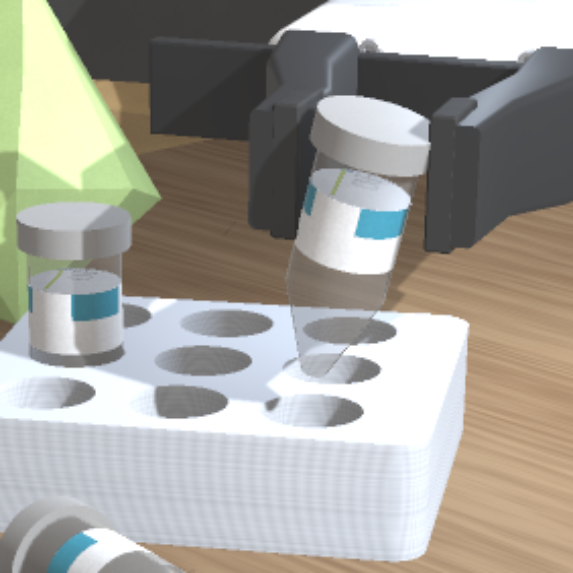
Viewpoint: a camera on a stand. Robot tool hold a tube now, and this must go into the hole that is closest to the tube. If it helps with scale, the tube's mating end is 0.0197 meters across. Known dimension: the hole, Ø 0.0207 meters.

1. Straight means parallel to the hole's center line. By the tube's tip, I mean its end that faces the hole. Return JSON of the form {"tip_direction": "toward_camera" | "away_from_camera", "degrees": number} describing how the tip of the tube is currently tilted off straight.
{"tip_direction": "away_from_camera", "degrees": 6}

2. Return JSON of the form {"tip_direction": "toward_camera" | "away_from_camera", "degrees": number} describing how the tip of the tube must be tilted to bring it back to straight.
{"tip_direction": "toward_camera", "degrees": 6}

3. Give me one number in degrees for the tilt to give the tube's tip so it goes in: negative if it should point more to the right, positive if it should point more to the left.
-12°

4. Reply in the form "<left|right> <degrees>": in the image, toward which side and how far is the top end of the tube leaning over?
right 12
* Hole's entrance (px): [311, 410]
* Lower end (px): [313, 371]
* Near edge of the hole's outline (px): [311, 427]
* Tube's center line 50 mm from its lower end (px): [375, 131]
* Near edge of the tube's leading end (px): [313, 376]
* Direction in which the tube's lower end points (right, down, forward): [-0.21, 0.81, 0.54]
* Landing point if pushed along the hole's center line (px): [312, 411]
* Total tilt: 14°
